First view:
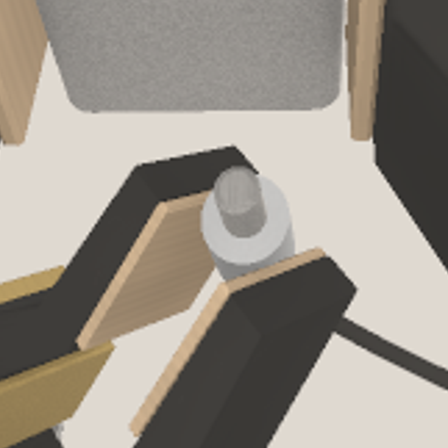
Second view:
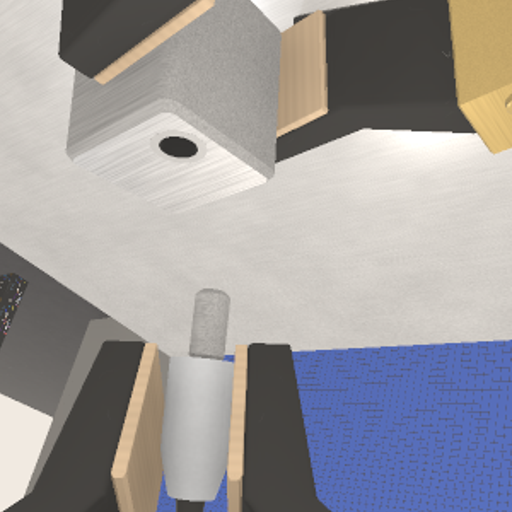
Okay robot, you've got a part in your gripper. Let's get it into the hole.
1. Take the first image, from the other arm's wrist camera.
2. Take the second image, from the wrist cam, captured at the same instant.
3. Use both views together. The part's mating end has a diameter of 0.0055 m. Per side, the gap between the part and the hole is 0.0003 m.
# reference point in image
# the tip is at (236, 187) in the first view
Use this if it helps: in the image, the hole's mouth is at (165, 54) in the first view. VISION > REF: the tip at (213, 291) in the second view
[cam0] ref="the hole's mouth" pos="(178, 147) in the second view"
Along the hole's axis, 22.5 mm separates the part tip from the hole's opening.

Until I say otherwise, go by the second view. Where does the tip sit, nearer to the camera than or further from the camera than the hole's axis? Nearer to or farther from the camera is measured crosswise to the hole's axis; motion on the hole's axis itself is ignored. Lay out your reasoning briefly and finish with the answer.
The second view: tip at (213, 291), hole at (178, 147)
The first view: tip at (236, 187), hole at (165, 54)
Let g be the gap along the axis, d the offset away from the second view's camera, and s the offset to the right in the second view
s ≈ 7.1 mm
In the second view it looks 20.1 mm out along the axis: 0.86 g + 0.51 d - 0.02 s = 20.1
In the first view it looks 5.1 mm across the axis (right is positive): 0.84 d + 0.54 s = 5.1
Solving: g = 22.6 mm, d = 1.5 mm
Final answer: Further
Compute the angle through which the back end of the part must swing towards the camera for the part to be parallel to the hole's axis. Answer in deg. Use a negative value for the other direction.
6
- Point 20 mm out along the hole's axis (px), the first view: (182, 148)
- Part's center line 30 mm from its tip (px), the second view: (192, 485)
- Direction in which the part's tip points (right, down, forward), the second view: [0.10, -0.99, 0.07]
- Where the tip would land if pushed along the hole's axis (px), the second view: (222, 158)
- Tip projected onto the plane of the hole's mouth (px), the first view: (225, 86)
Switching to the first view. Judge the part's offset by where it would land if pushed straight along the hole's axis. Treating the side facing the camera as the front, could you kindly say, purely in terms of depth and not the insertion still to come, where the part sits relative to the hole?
In front of it
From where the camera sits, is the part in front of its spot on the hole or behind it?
in front
